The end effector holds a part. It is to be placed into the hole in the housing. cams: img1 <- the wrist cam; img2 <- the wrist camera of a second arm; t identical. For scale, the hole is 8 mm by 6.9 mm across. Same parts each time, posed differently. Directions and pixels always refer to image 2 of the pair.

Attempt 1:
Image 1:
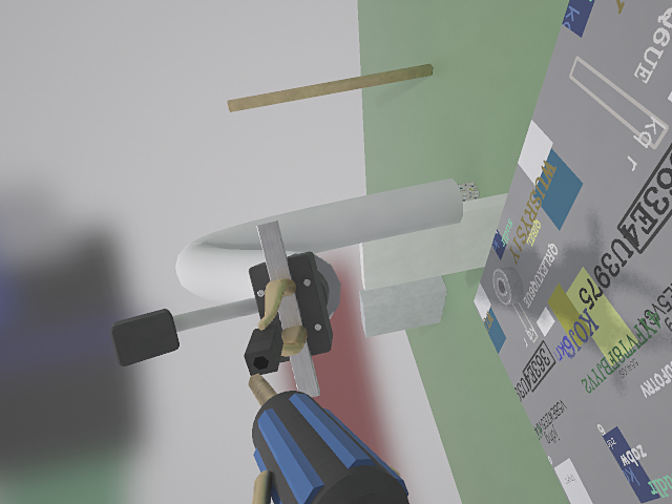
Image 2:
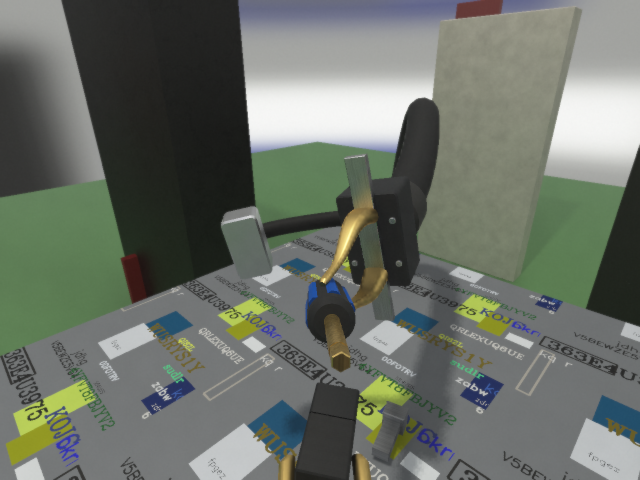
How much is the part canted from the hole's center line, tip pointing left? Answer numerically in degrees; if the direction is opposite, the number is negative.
-9
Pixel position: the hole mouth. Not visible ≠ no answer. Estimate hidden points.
[336, 401]
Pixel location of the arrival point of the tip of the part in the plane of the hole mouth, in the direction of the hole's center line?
[333, 403]
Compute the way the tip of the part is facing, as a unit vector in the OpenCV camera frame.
[0.03, 0.07, -1.00]
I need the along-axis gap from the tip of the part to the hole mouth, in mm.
16.6

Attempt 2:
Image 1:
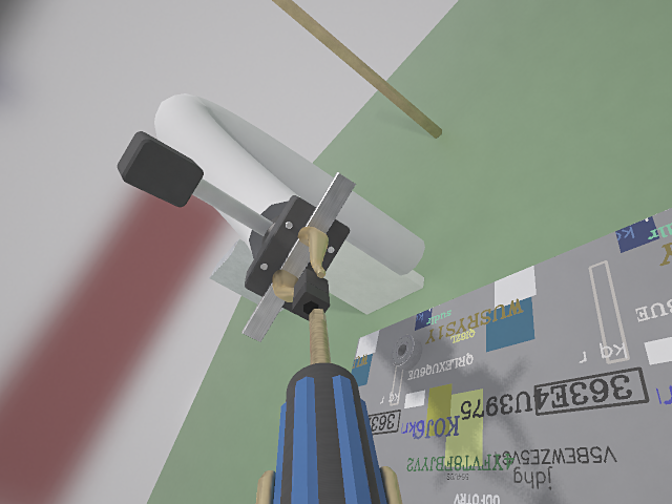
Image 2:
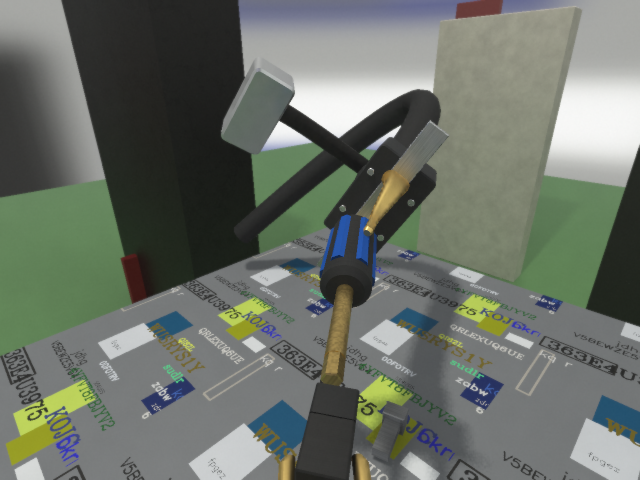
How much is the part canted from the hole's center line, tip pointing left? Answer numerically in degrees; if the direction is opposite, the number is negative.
-3
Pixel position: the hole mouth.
[336, 401]
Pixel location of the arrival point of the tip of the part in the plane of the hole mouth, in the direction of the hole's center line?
[326, 403]
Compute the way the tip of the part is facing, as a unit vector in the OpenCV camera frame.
[-0.15, 0.48, -0.87]
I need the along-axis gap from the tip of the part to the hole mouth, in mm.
8.7

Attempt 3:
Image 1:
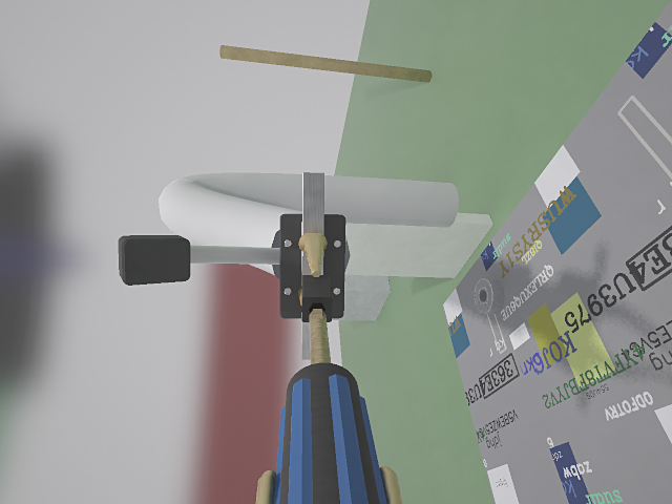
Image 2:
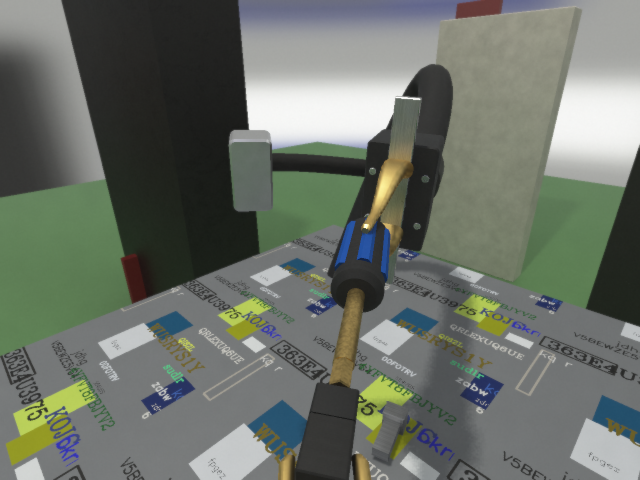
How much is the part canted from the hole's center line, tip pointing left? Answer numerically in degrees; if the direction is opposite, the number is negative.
0
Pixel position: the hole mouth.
[336, 401]
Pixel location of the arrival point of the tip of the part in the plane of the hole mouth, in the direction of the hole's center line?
[336, 401]
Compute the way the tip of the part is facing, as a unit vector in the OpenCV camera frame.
[-0.19, 0.47, -0.86]
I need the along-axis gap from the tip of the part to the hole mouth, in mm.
4.8
